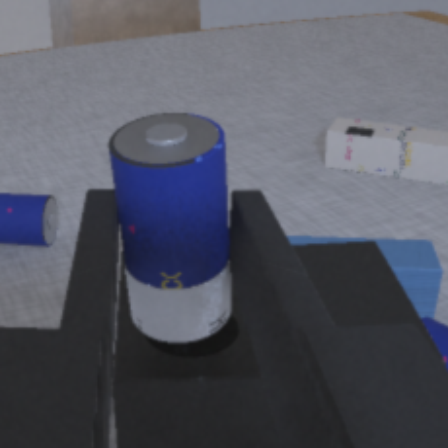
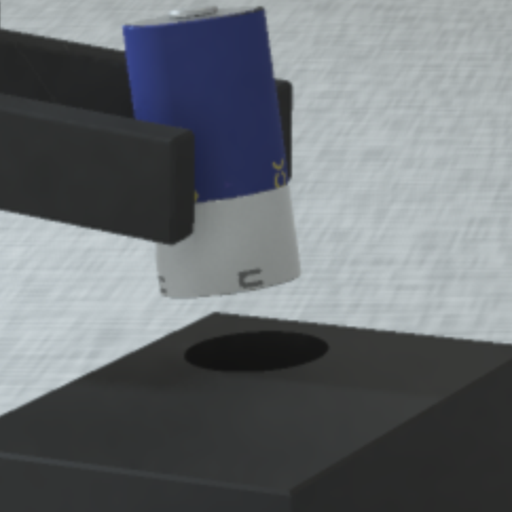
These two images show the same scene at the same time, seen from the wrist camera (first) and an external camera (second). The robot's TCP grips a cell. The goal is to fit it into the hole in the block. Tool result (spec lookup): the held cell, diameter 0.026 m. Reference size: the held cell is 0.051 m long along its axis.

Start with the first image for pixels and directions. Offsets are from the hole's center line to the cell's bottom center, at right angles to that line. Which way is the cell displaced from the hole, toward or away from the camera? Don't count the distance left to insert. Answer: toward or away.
toward
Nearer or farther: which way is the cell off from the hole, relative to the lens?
Nearer
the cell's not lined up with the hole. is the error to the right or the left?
to the left
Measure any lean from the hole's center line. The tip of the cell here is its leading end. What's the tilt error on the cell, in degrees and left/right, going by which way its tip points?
3° right
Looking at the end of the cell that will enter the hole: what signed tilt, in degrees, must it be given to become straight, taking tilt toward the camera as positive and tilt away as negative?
8°
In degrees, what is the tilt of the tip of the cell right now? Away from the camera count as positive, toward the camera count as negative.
+8°
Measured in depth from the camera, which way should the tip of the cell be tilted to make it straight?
Toward the camera
